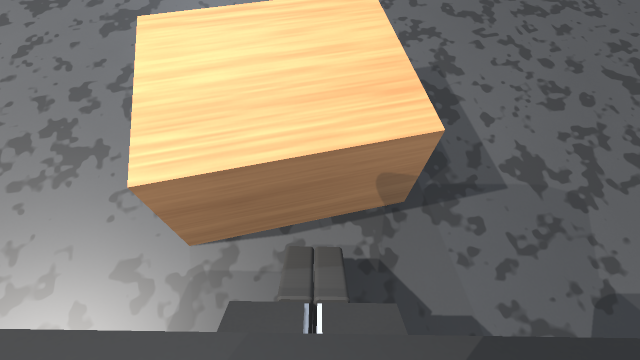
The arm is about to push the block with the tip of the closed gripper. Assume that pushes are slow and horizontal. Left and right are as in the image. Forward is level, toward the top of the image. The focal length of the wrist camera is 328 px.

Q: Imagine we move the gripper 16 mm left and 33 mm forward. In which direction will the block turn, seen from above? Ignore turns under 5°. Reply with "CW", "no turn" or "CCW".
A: CW
